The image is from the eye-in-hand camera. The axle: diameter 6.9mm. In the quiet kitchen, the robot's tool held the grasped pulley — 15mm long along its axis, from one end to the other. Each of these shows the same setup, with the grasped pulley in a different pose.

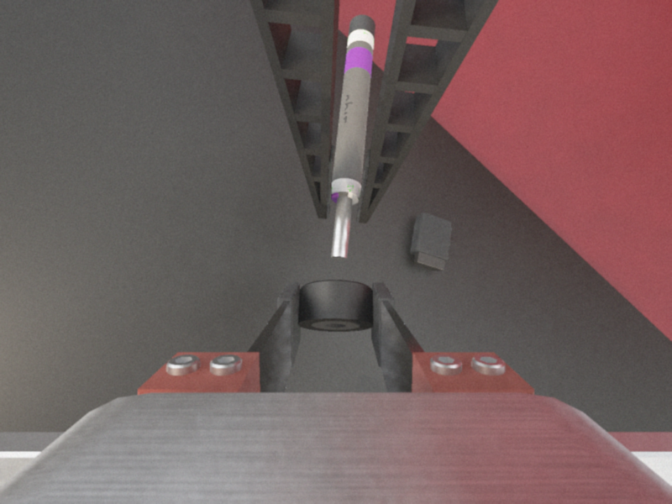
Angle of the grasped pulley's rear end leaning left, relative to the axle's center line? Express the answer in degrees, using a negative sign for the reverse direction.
-5
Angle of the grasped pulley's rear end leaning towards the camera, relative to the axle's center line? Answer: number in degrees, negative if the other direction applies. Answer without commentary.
4
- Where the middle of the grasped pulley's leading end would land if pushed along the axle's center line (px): [339, 261]

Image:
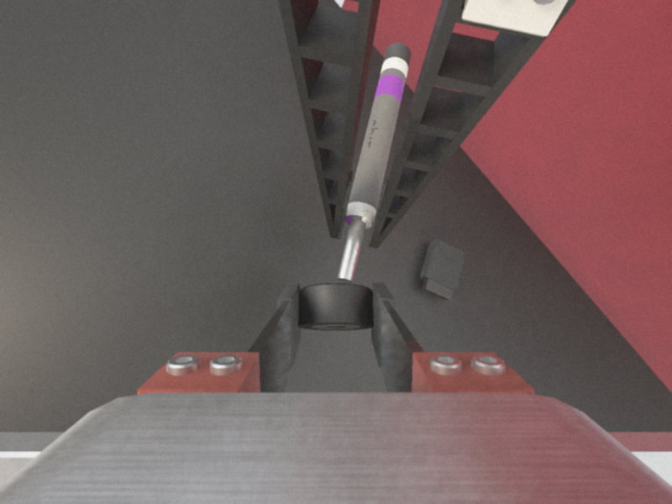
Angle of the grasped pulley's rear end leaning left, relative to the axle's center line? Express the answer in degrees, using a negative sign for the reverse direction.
-13
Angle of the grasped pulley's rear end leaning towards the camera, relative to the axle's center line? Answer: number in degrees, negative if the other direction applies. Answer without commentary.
0
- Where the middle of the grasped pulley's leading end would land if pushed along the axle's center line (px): [338, 278]

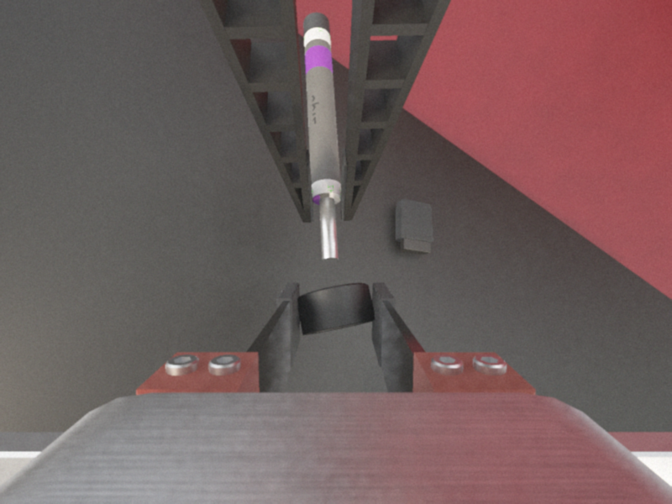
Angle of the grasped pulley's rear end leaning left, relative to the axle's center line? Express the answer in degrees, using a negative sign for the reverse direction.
-8
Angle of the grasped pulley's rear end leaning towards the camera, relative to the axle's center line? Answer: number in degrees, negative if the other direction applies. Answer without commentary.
-2
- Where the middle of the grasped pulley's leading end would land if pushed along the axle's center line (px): [330, 261]

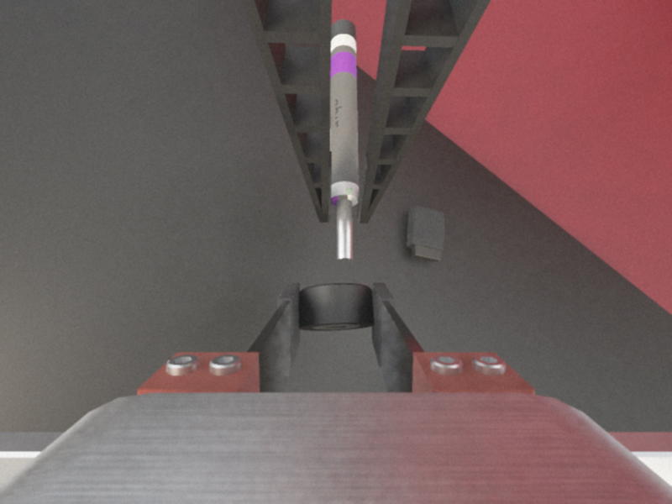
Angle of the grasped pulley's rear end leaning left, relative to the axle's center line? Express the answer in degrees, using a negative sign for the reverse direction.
-3
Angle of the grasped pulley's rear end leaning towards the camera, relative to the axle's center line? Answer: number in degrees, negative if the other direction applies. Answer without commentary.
0
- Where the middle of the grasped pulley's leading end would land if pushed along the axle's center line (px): [335, 260]

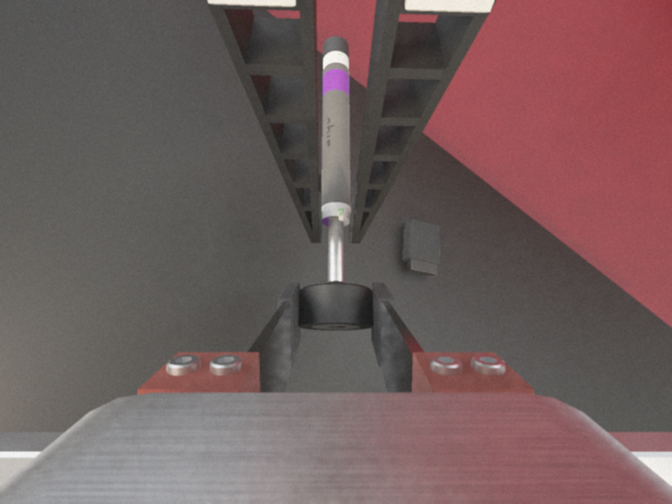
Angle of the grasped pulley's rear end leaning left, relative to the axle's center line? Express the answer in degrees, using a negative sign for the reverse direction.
0
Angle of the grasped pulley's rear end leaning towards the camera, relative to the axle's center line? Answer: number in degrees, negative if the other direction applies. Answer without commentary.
0
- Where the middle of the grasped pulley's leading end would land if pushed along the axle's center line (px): [336, 282]

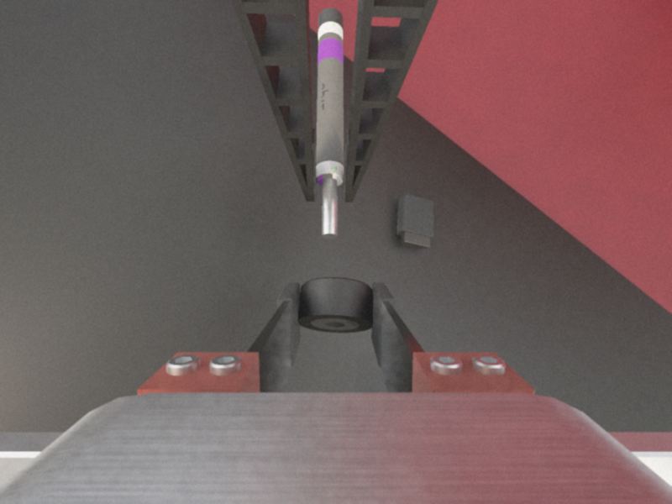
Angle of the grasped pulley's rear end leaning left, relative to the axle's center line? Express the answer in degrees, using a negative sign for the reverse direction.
3
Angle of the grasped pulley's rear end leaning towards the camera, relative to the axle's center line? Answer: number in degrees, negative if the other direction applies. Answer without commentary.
7
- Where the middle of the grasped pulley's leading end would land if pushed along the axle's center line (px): [336, 235]

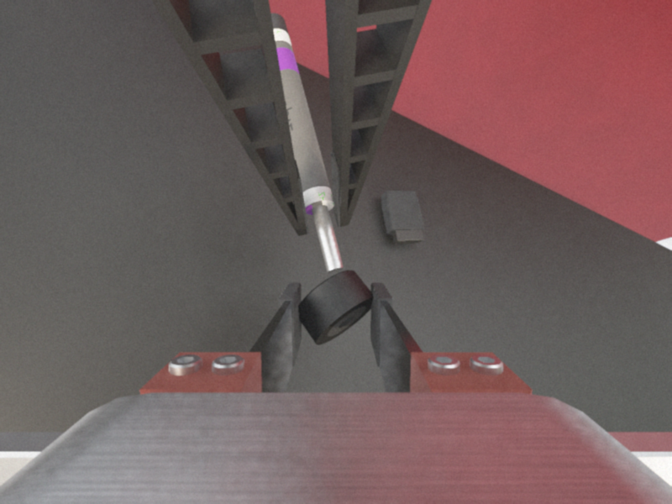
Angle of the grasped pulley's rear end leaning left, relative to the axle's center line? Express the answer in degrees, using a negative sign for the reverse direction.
-22
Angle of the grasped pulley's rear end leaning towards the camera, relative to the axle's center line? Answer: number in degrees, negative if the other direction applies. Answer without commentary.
8
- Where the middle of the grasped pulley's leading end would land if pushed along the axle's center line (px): [322, 279]

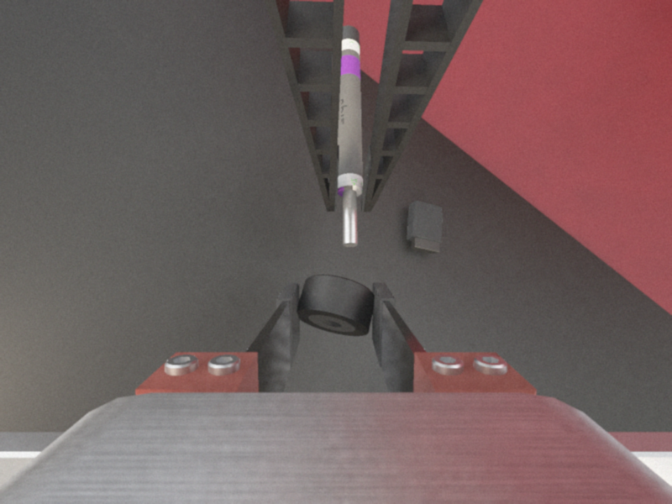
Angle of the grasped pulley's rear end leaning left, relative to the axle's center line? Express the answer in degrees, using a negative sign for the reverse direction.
14
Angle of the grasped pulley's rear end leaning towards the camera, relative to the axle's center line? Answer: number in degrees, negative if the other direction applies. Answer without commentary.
9
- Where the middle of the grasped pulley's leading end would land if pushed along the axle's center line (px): [340, 237]
